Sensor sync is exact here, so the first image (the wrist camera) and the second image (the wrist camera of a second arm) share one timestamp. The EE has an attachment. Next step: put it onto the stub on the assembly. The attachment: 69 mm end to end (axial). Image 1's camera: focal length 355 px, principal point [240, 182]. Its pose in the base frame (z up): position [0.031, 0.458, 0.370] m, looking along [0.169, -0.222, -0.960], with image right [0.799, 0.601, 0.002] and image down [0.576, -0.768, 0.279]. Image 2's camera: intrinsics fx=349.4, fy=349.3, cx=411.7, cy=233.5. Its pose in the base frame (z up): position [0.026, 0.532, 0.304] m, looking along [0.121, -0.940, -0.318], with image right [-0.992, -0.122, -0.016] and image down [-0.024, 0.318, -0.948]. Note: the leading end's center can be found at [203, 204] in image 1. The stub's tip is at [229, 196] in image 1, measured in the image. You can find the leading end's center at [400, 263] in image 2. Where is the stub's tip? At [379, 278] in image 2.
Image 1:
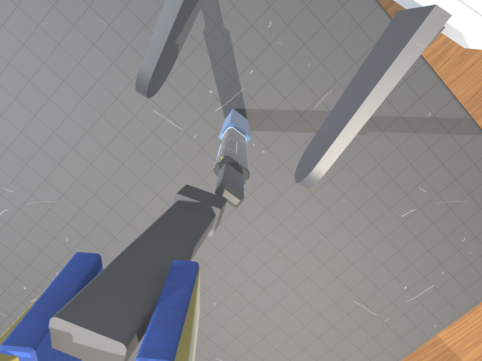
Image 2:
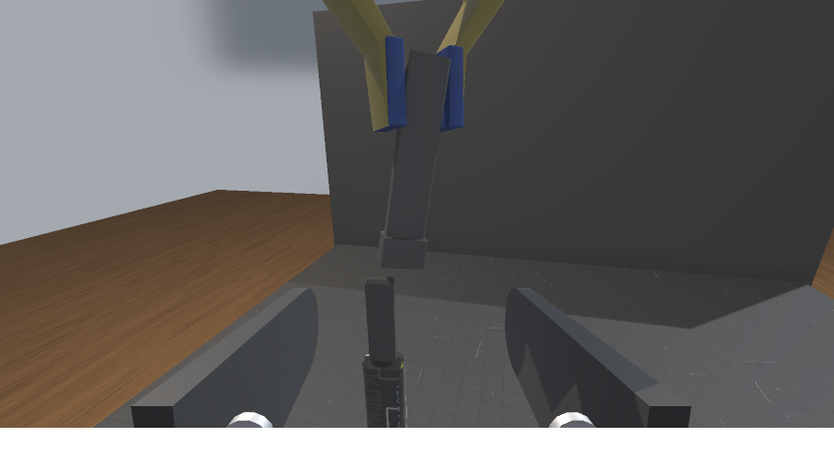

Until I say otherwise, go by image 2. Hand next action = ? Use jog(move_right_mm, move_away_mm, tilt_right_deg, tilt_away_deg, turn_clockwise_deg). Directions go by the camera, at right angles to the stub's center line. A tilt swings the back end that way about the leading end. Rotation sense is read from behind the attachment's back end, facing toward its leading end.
jog(-7.4, -5.7, -9, -4, 20)

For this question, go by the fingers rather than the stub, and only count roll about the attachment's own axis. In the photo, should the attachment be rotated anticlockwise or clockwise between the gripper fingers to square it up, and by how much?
It should be rotated 13° anticlockwise between the fingers.

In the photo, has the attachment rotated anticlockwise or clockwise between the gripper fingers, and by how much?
It has rotated 13° clockwise between the fingers.

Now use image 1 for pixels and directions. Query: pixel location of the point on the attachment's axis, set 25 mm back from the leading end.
[178, 233]

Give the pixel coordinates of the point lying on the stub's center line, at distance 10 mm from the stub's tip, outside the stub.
[228, 206]

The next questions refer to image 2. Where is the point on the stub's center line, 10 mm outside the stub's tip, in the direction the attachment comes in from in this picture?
[378, 251]

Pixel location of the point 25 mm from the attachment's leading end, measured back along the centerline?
[409, 195]

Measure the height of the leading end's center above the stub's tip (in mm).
2

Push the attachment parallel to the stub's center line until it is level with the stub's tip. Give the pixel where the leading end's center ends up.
[400, 270]

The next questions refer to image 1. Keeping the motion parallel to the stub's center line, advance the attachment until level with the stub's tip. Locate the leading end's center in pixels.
[203, 201]
